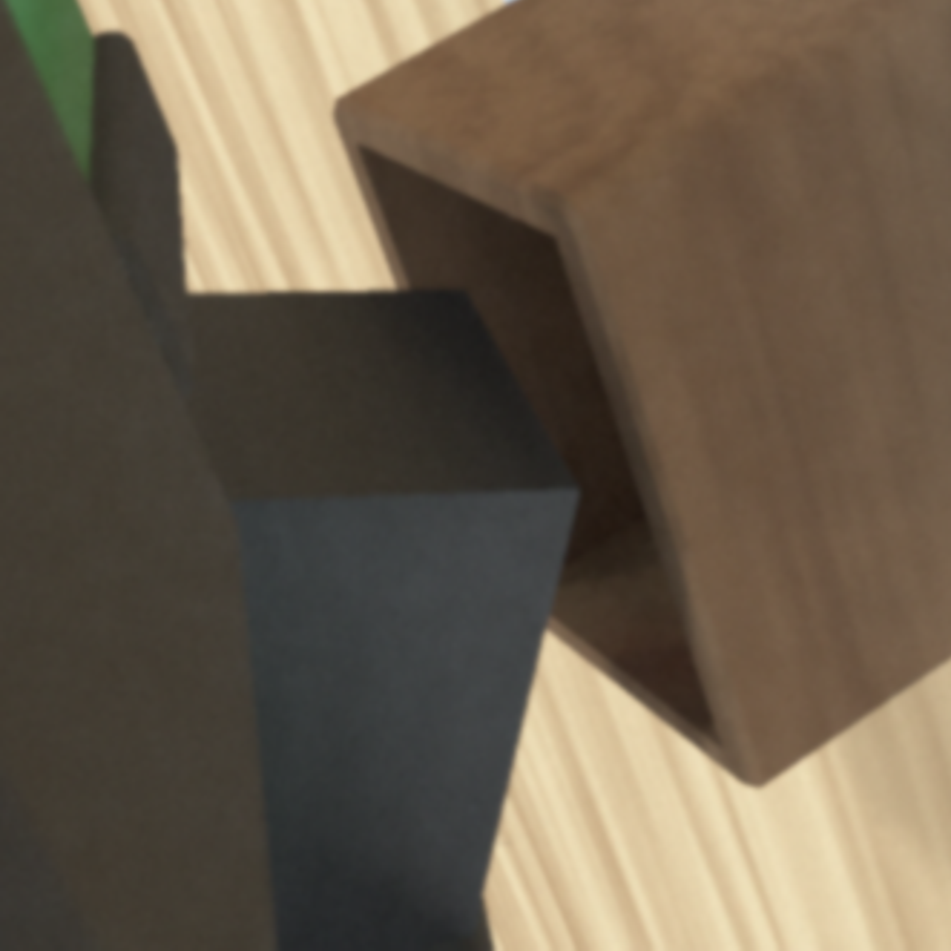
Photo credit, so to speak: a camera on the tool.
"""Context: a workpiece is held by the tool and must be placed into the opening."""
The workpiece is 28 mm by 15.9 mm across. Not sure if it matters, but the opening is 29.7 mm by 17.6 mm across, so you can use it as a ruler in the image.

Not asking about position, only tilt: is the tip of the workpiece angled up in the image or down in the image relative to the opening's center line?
Down
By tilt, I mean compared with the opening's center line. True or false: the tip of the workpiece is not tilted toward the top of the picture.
True
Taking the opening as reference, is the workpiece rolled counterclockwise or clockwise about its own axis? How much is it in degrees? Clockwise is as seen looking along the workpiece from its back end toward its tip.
Clockwise, 11 degrees
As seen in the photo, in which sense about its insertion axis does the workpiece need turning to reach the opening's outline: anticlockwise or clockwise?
anticlockwise
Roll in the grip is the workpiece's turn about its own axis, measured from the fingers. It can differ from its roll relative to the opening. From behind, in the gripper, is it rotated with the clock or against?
with
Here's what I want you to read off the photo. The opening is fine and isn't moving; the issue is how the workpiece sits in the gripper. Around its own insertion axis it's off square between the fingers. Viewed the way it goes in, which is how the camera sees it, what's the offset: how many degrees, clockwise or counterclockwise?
8 degrees clockwise
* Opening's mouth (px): [536, 440]
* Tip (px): [466, 623]
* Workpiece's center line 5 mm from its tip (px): [366, 627]
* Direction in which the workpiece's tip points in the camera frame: [0.99, -0.01, 0.17]
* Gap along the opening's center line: 7.7 mm
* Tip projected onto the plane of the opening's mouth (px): [595, 541]
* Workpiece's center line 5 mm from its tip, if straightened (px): [381, 677]
